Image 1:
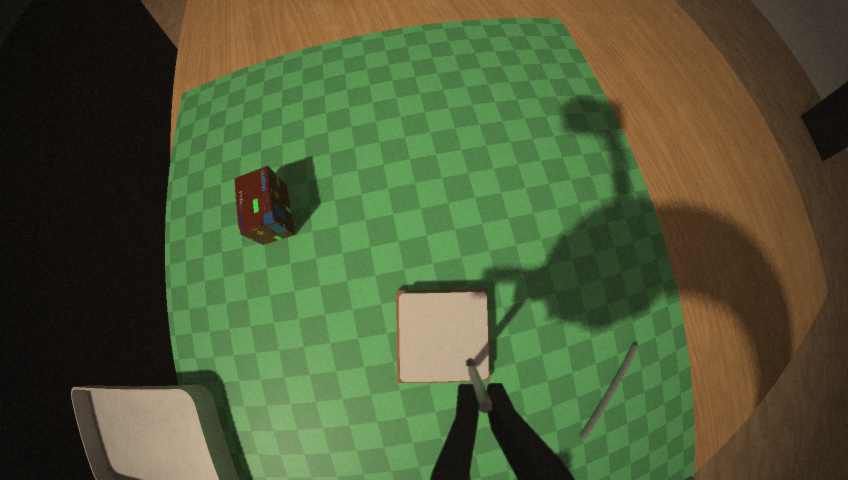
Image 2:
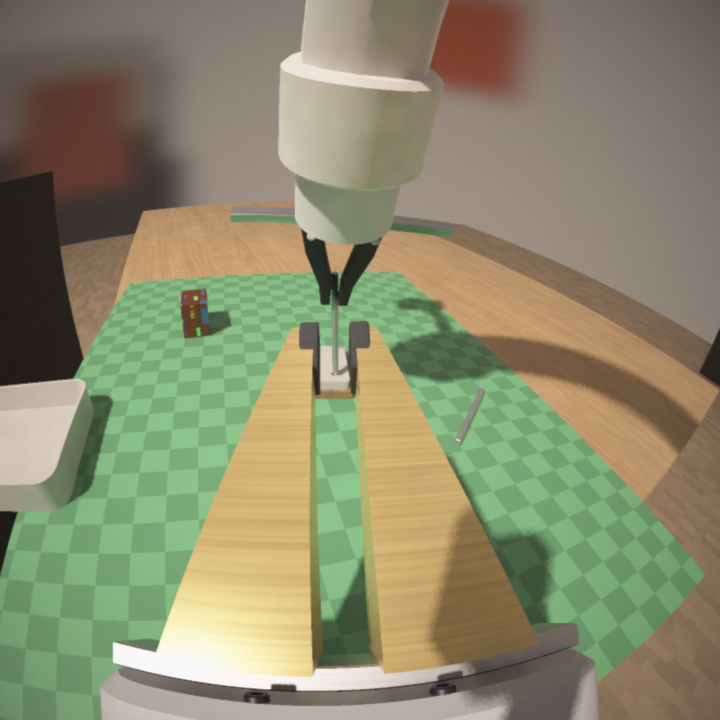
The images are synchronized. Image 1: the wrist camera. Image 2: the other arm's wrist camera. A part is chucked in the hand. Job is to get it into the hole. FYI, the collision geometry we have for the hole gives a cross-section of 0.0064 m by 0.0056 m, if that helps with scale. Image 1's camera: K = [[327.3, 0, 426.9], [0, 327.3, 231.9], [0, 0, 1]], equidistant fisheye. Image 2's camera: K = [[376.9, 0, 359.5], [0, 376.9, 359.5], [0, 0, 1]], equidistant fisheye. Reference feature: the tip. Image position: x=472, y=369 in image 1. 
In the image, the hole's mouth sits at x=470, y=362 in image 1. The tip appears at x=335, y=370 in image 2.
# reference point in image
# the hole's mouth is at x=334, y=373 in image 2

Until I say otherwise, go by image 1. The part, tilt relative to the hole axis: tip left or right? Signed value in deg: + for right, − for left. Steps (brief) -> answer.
Tip at x=472, y=369
50 mm back along its center line: x=478, y=388
If it were straight, that would be at x=486, y=386
The difference has a component of 8.1 px left
At about 2.13 px/mm, that's 8.1 / 2.13 = 3.8 mm
Its back end leans asin(3.8 / 50) = 4° that way, so its tip points right
So: 4
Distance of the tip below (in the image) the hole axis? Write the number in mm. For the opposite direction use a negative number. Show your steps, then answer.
Tip at x=472, y=369, hole at x=470, y=362
Gap along the axis ≈ 5.2 mm
Pushed straight in, it lands at x=470, y=368
Its miss has a component of 5.6 px down in the image
Scale that way ≈ 1.54 px/mm
Offset = 5.6 / 1.54 = 3.6 mm
So: 3.6
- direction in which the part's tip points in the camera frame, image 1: [0.07, 0.24, 0.97]
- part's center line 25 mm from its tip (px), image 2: x=335, y=342
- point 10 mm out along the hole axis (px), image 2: x=335, y=362
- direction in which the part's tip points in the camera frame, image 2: [-0.03, 0.85, 0.53]
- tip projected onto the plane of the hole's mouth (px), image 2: x=335, y=375
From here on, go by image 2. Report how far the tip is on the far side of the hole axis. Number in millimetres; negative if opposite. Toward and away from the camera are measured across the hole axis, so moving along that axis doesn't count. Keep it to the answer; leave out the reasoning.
-3.7
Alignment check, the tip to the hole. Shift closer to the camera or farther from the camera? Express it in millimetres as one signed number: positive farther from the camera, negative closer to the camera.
3.7
